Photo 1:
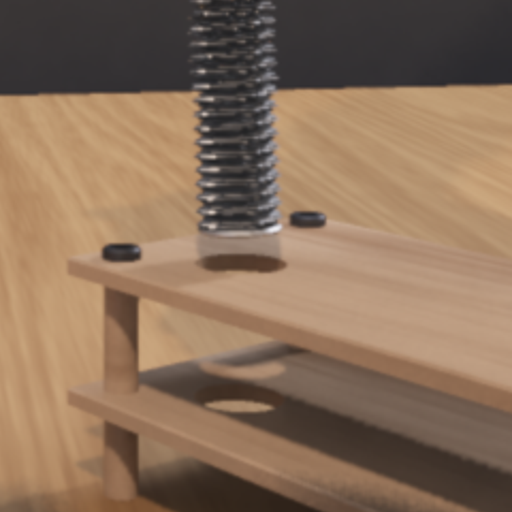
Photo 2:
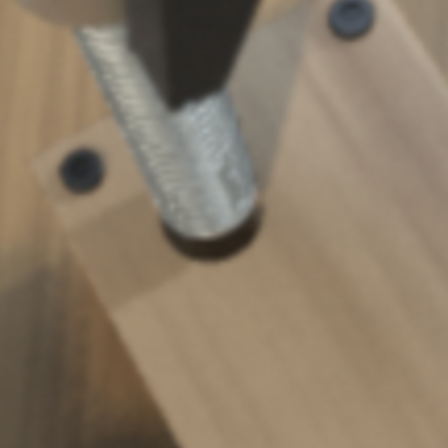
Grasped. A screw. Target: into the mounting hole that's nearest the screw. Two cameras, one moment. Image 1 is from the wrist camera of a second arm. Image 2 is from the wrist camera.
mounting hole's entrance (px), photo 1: [241, 263]
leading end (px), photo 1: [239, 232]
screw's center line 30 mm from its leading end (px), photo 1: [231, 15]
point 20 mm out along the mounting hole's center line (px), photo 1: [243, 120]
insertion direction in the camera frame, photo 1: [0.02, 0.98, 0.18]
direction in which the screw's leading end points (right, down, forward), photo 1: [0.06, 0.99, 0.12]
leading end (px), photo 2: [206, 191]
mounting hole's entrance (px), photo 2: [211, 212]
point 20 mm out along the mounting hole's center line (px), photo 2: [187, 143]
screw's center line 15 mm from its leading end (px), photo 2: [182, 130]
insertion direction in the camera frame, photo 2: [0.19, 0.21, 0.96]
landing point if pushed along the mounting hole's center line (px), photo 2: [211, 205]
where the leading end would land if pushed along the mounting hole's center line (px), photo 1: [239, 262]
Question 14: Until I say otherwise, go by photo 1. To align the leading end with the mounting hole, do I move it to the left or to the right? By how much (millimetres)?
right, 0.3 mm
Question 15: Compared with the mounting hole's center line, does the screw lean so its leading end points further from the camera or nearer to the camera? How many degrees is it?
nearer, 3°
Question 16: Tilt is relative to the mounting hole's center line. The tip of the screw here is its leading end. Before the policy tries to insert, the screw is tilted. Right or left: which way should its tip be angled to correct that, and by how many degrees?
Left, 3 degrees
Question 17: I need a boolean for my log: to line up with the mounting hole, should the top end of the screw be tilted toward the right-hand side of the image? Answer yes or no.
yes
